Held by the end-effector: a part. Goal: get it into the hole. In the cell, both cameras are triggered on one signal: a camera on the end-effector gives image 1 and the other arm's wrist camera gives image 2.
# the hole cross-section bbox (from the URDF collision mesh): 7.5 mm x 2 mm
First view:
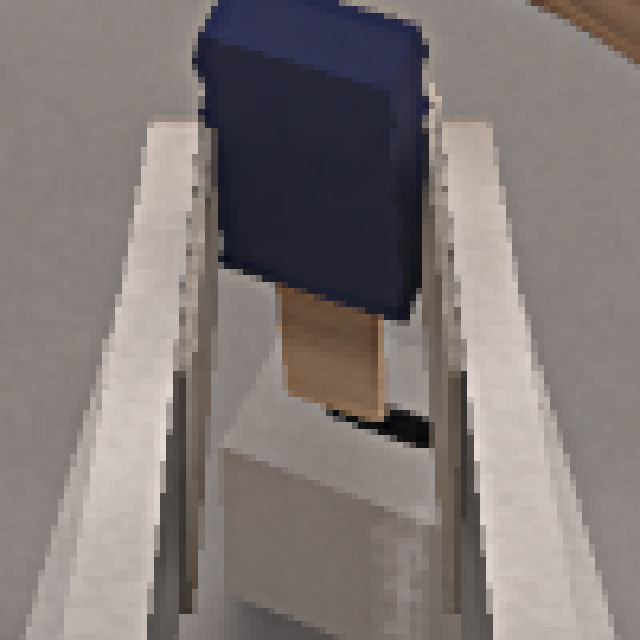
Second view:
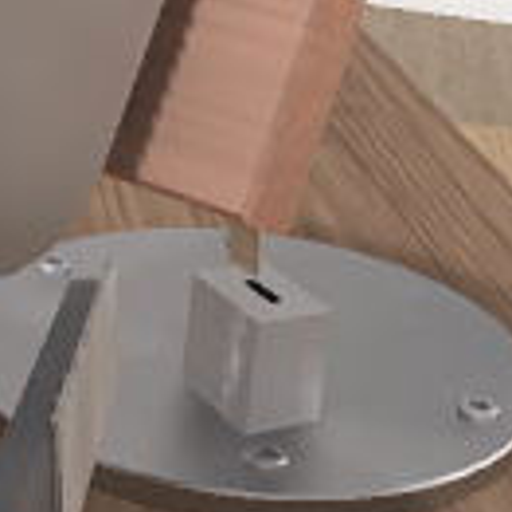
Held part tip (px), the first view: (336, 400)
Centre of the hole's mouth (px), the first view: (382, 418)
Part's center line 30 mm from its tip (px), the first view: (314, 112)
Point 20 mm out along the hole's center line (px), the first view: (386, 217)
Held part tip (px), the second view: (244, 266)
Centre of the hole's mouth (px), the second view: (262, 291)
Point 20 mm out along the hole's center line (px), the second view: (280, 157)
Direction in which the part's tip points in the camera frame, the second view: [-0.05, 0.97, 0.23]
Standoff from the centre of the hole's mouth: 3.0 mm
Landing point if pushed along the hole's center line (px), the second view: (241, 286)
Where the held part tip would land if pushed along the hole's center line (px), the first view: (336, 428)
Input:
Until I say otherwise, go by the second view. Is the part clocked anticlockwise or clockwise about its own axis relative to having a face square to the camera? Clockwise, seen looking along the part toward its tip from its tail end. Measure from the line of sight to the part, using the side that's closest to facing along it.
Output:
Anticlockwise
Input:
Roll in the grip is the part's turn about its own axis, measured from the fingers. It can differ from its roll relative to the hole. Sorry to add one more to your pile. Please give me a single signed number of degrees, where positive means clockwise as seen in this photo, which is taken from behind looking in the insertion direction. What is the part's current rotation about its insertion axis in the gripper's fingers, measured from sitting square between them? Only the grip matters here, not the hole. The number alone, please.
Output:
21.9
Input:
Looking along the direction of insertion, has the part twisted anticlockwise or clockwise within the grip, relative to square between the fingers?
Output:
clockwise
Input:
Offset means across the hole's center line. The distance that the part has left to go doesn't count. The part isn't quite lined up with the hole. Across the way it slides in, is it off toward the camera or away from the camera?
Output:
away
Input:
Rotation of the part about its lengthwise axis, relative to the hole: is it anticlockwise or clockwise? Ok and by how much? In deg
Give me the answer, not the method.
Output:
Anticlockwise, 1.5°
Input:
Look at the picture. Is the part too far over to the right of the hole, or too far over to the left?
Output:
left
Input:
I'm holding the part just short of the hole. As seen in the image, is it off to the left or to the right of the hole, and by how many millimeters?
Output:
To the left, 3.0 mm
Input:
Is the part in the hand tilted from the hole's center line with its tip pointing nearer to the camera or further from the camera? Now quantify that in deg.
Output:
Further, 2.4°
